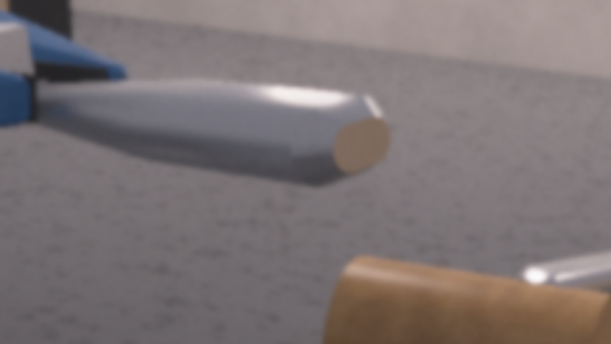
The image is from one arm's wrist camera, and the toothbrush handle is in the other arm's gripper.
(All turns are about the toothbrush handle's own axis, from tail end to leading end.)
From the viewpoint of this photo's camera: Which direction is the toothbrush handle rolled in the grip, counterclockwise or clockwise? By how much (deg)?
Counterclockwise, 8°
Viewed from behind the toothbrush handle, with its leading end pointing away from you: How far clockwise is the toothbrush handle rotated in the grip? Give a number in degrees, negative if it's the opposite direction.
8
